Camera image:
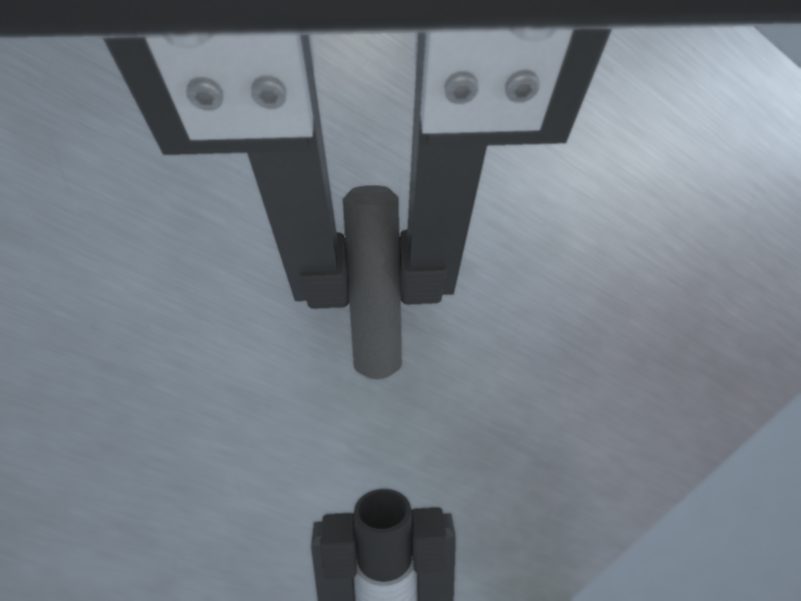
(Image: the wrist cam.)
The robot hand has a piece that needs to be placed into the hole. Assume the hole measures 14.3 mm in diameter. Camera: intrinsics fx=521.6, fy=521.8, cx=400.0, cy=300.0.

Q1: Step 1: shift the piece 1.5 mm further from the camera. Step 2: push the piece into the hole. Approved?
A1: Yes. It's already straight, so go ahead.

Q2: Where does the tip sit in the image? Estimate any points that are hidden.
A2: [378, 370]

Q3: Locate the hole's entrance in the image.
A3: [382, 509]

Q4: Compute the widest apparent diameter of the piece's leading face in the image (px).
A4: 33 px

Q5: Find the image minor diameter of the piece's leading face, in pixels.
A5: 17 px

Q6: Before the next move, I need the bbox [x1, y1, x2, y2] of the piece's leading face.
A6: [361, 361, 394, 379]

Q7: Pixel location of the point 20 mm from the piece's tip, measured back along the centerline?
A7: [375, 298]

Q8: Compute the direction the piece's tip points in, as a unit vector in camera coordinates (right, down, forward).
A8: [0.02, 0.91, 0.41]

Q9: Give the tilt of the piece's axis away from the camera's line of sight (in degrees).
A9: 58°

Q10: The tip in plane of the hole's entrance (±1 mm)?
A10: no

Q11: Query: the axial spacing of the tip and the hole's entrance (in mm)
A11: 49.0 mm

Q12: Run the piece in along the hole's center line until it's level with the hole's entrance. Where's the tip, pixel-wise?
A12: [384, 513]

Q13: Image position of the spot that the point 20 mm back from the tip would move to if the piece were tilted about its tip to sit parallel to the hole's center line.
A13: [375, 298]

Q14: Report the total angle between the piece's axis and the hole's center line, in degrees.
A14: 0°

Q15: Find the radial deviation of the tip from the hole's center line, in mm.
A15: 1.5 mm
